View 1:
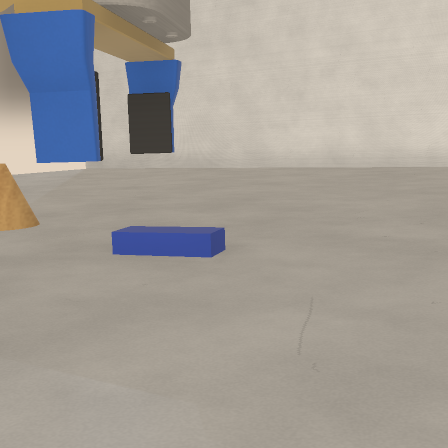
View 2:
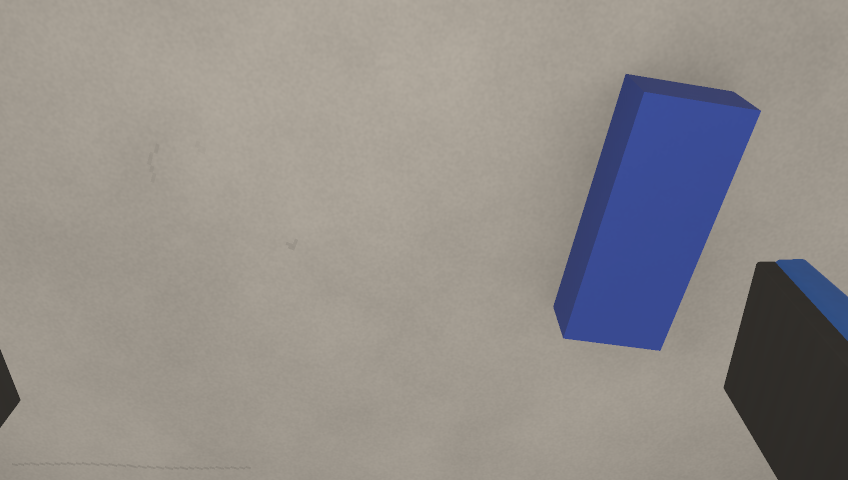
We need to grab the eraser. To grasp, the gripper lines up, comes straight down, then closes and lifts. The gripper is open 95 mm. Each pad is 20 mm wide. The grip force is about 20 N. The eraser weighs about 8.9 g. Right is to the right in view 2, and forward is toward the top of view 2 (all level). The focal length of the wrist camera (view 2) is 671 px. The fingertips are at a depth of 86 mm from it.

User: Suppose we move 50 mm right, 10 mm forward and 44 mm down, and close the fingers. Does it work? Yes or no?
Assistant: Yes

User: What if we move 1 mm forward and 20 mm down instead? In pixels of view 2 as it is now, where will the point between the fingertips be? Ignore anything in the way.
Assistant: (376, 249)

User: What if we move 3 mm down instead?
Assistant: (370, 317)
